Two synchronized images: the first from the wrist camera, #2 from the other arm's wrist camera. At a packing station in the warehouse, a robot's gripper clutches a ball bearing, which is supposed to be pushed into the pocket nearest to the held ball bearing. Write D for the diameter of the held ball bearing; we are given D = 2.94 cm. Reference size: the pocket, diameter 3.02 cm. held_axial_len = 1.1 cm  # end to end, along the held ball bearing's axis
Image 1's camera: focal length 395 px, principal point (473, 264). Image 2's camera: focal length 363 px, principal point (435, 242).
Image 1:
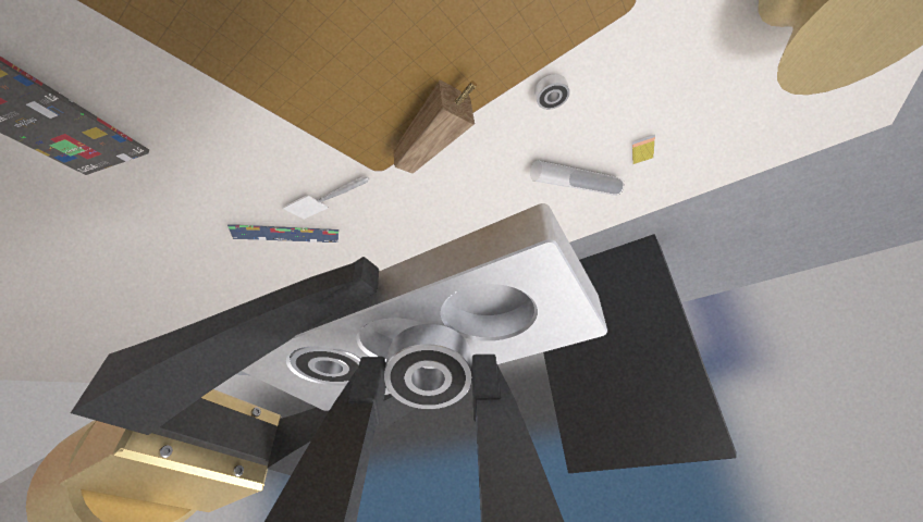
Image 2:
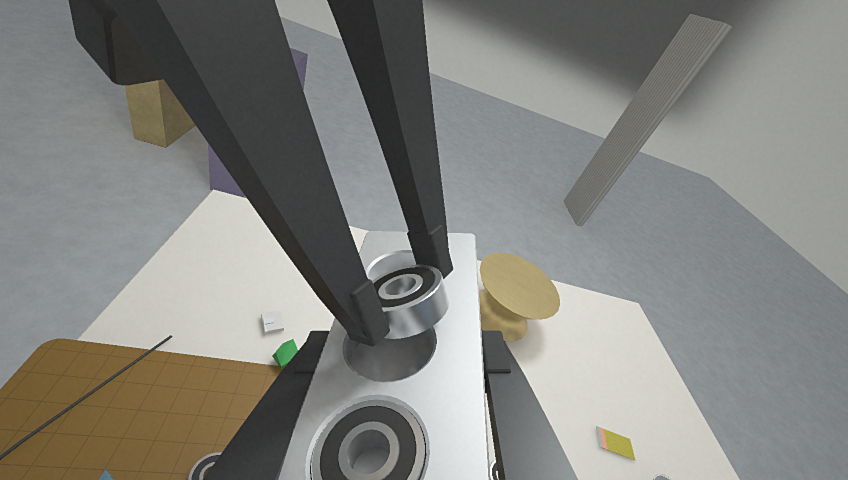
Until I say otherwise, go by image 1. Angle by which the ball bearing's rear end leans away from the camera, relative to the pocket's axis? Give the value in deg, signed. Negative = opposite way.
-18
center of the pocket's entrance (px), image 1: (401, 343)
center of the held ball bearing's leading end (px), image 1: (430, 356)
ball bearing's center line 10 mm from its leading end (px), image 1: (428, 377)
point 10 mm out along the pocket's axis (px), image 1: (397, 368)
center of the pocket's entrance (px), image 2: (390, 340)
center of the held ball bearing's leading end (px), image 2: (408, 310)
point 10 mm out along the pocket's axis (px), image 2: (387, 320)
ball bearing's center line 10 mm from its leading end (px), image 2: (400, 287)
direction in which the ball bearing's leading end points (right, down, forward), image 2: [0.25, 0.89, 0.39]
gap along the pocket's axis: 5.3 mm
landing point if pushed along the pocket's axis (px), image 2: (409, 321)
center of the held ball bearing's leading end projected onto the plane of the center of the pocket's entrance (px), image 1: (431, 344)
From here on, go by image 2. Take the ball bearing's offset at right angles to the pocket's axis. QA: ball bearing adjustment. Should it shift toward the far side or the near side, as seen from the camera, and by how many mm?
Near side, 7.9 mm
